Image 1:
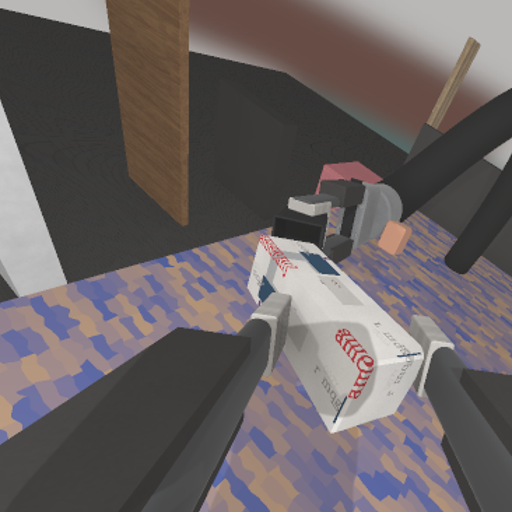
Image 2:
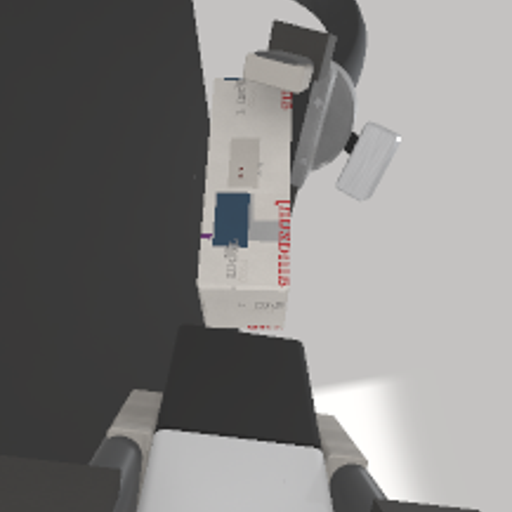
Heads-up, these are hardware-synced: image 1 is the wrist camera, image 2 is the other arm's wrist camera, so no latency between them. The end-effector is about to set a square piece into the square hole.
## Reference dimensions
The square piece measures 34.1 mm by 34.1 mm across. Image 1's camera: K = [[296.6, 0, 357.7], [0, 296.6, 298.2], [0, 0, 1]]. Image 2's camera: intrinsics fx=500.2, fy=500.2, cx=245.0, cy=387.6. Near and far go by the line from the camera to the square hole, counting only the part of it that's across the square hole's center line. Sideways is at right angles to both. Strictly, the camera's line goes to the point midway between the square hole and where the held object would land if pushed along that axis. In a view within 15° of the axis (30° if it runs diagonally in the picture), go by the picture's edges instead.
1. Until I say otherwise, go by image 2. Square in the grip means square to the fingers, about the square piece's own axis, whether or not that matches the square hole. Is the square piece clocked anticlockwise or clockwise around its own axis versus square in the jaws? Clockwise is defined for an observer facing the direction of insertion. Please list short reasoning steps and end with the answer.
Across its tip, its midline runs from (204, 309) to (283, 311)
Square in the fingers, that would run from (204, 305) to (281, 316)
So it's rolled about 13° clockwise
Final answer: Clockwise

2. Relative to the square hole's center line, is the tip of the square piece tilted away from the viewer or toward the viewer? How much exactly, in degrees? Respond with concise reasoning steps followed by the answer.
Tip at (243, 310)
50 mm back along its center line: (248, 208)
If it were straight, that would be at (244, 262)
The difference has a component of 59.5 px toward the viewer
At about 2.15 px/mm, that's 59.5 / 2.15 = 27.7 mm
Its tail end leans asin(27.7 / 50) = 34° that way, so its tip points away from the viewer
Final answer: Away, 34°

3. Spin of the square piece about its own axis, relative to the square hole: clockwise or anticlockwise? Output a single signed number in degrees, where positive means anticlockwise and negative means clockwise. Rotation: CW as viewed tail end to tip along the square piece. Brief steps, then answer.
Across its tip, its midline runs from (204, 309) to (283, 311)
Matched to the square hole, that would run from (204, 306) to (282, 314)
So it's rolled about 10° clockwise
Final answer: -10
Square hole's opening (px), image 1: (295, 244)
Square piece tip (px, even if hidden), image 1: (280, 264)
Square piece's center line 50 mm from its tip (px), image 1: (316, 309)
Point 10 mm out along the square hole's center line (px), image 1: (293, 248)
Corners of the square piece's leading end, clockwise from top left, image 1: (261, 235), (310, 244), (296, 287), (249, 284)
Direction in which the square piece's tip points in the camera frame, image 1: [-0.54, -0.54, 0.65]
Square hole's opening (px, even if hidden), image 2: (232, 383)
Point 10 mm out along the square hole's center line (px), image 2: (233, 366)
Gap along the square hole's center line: 51.8 mm
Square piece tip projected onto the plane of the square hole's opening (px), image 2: (243, 386)
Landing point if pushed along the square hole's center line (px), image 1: (295, 240)
